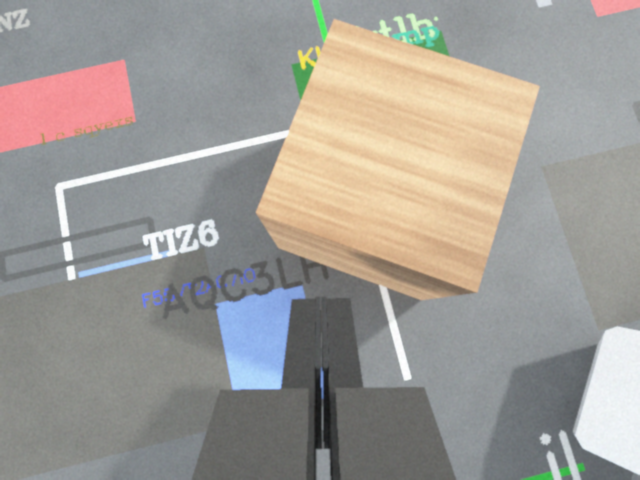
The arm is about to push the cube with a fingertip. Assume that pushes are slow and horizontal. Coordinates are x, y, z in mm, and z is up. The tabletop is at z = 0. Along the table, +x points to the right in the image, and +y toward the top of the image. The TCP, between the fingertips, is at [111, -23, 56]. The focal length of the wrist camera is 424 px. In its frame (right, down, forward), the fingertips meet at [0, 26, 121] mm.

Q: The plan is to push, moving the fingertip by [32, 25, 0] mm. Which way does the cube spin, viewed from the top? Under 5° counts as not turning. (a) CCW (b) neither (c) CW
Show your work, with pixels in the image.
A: The push goes from [321, 331] to [429, 245].
In the image, it goes mostly right.
The center of mass is at [384, 182]. Projected to the push's height, it's at [396, 158].
The push's line passes below the center of mass.
Pushing right, below the center of mass, turns it counterclockwise.
Answer: a

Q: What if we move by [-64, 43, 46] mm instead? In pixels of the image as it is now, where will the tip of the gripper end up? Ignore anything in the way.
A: [0, 117]
